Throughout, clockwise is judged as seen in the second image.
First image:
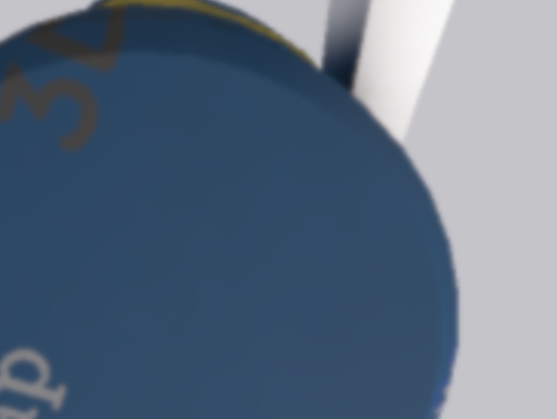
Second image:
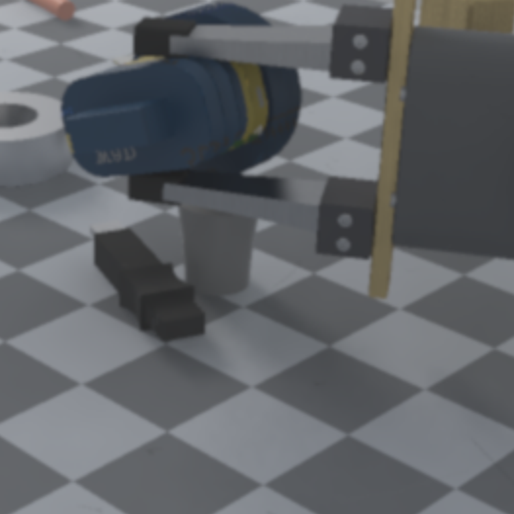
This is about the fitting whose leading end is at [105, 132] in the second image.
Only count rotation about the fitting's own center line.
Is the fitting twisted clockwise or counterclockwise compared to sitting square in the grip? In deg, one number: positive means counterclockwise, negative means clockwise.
19
